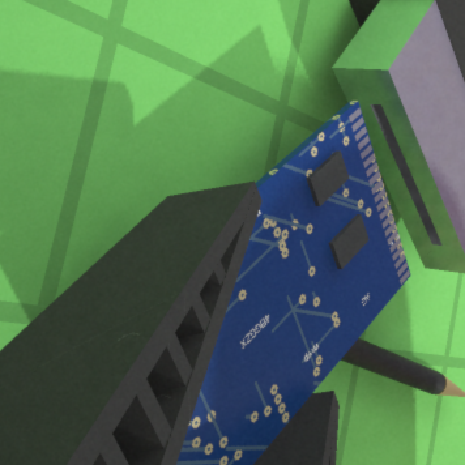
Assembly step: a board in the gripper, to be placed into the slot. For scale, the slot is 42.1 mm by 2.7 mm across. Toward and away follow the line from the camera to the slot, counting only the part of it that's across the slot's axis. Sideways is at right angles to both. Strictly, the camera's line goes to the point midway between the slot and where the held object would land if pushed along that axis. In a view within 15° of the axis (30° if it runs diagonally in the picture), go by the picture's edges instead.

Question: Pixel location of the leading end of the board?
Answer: (383, 191)

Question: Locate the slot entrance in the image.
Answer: (408, 179)

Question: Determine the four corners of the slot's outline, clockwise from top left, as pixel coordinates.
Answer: (369, 104), (381, 104), (442, 245), (432, 244)

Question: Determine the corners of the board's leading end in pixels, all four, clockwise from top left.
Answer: (352, 100), (358, 100), (411, 273), (404, 272)

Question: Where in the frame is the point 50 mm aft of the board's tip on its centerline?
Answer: (219, 360)

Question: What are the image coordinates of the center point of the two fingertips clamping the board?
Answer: (259, 307)

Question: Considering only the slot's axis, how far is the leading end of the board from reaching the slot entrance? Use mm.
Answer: 11.7 mm

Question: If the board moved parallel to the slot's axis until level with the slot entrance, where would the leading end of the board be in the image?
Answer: (407, 150)

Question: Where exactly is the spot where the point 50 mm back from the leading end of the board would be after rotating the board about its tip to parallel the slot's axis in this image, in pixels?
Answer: (254, 406)

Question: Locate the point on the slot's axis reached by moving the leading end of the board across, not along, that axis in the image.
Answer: (385, 219)

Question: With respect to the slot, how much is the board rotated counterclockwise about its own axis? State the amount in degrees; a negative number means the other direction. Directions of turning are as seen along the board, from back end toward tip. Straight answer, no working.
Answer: +2

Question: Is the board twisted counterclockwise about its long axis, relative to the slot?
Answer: Yes

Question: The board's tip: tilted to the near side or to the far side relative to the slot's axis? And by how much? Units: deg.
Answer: Far side, 8 deg

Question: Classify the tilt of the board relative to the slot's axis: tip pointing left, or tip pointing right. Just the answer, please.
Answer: Right

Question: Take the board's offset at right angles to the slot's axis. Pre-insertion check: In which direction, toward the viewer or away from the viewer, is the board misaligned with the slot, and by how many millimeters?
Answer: Toward the viewer, 8.5 mm

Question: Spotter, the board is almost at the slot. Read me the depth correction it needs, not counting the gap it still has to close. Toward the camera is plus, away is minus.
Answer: -8.5 mm

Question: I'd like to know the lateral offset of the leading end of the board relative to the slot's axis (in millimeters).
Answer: 9.1 mm
